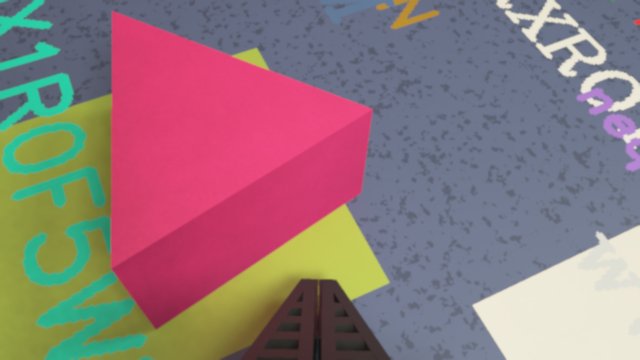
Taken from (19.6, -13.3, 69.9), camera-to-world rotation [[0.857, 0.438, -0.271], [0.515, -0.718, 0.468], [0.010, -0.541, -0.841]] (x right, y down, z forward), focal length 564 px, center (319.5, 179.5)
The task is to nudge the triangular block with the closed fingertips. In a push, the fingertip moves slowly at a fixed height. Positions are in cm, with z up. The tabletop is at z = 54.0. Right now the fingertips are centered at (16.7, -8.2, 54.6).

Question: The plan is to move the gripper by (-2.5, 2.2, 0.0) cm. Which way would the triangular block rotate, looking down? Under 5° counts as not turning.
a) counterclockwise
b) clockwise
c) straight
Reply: a

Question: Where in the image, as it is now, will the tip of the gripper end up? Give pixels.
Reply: (285, 199)

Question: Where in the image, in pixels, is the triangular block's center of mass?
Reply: (212, 162)

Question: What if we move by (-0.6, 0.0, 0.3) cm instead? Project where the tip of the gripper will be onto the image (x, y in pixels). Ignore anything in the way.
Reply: (299, 281)

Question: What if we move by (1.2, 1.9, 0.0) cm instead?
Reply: (386, 263)

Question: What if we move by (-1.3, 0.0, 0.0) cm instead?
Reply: (278, 274)

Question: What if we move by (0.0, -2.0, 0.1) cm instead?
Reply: (279, 356)
